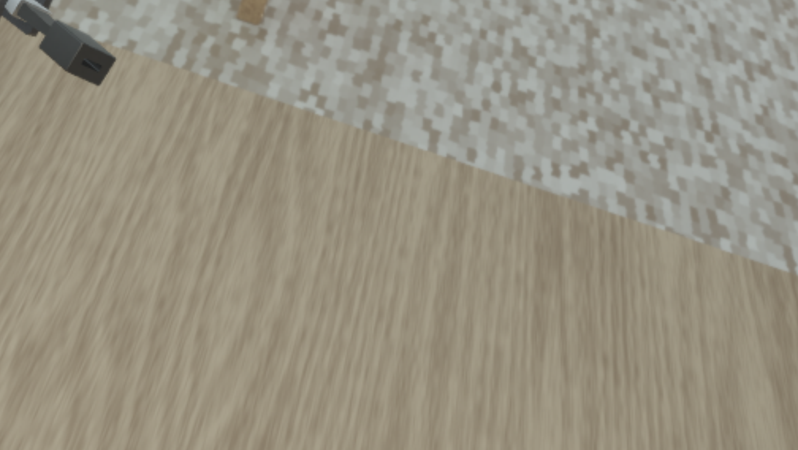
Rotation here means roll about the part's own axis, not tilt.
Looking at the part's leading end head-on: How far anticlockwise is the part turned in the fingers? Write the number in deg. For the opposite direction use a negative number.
-10

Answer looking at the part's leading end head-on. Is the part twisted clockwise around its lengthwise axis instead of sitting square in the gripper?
Yes

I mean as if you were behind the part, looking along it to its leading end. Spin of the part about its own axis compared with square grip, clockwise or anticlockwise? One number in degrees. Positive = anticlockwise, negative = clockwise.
10

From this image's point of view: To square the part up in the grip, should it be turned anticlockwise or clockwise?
Anticlockwise
